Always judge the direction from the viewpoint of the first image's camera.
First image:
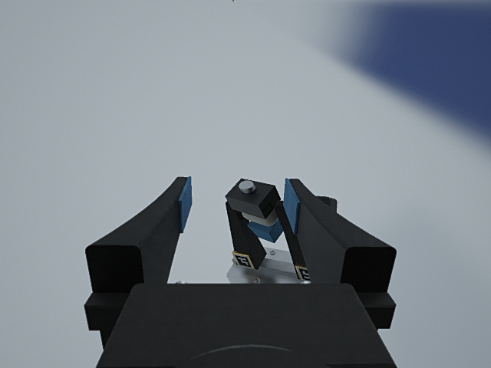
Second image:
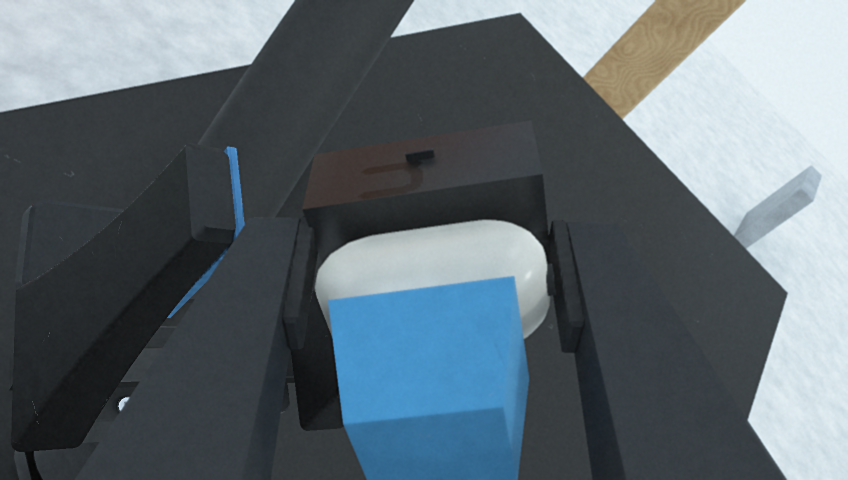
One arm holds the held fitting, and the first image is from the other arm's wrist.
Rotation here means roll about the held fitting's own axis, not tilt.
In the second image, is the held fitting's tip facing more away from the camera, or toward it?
Away

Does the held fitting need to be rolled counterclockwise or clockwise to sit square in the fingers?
Counterclockwise

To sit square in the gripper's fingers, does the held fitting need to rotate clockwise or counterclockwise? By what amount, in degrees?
11° counterclockwise
